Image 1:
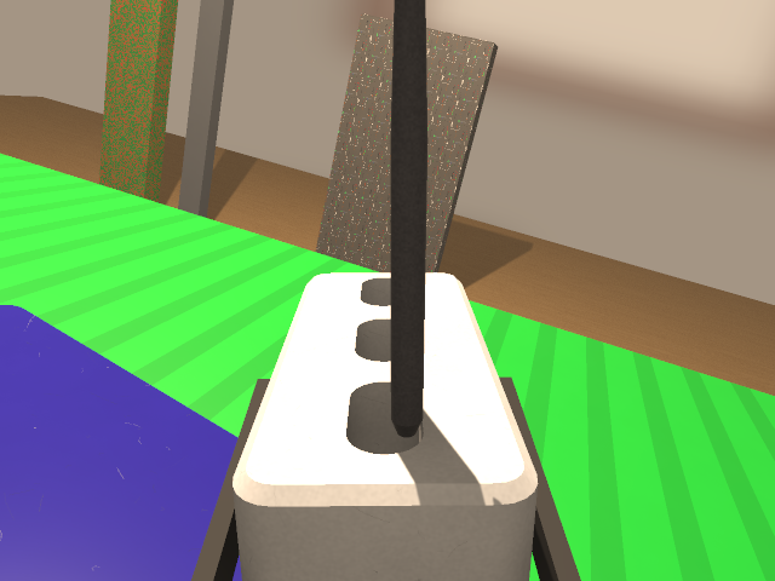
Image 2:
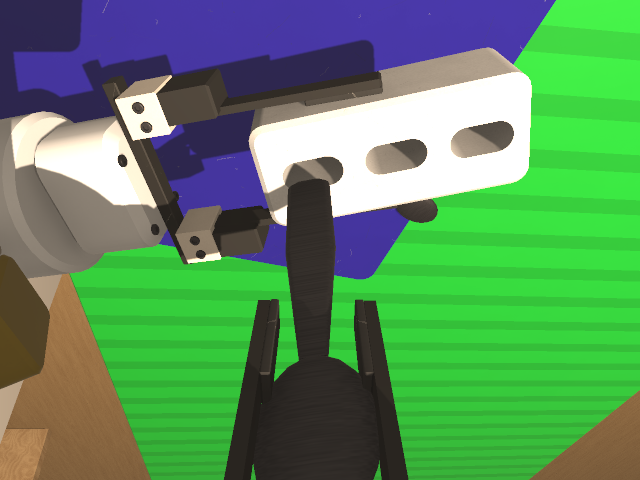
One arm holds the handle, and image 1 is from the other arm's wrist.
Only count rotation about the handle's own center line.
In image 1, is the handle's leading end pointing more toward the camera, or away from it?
away

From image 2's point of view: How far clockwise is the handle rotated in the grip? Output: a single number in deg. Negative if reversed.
-11
